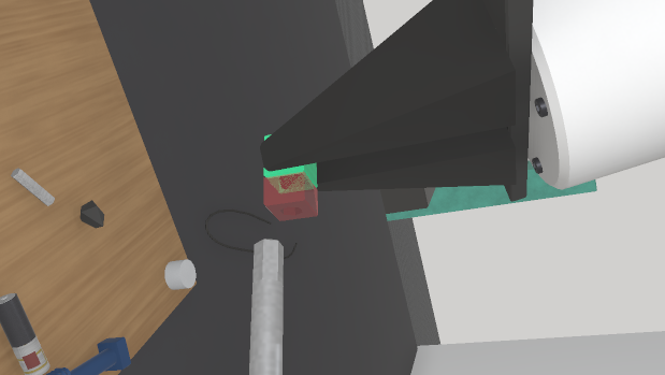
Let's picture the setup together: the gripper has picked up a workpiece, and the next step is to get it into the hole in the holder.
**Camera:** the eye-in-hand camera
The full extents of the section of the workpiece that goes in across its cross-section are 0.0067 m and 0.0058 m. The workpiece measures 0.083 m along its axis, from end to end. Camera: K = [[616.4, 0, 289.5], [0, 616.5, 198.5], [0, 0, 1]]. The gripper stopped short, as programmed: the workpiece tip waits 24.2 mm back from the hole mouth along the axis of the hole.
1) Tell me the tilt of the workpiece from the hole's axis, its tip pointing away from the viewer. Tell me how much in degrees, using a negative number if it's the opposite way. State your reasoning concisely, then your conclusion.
If it were straight, the workpiece would be seen about 70° from end-on
It's seen about 63° from end-on
Its rear end leans 70 - 63 = 7° toward the viewer, so its tip points away from the viewer
Final answer: +7
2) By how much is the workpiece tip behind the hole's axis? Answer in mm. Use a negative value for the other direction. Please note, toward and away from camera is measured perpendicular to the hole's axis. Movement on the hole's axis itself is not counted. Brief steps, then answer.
Tip at (268, 244), hole at (291, 211)
Gap along the axis ≈ 24.2 mm
Pushed straight in, it lands at (269, 149)
Its miss has a component of 61.2 px toward the viewer
Scale that way ≈ 1.58 px/mm
Offset = 61.2 / 1.58 = 38.7 mm
Final answer: -38.7
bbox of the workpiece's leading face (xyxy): [256, 238, 281, 249]
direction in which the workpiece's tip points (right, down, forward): [0.00, -0.86, 0.52]
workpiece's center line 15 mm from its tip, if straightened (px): (268, 309)
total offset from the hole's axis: 39.3 mm
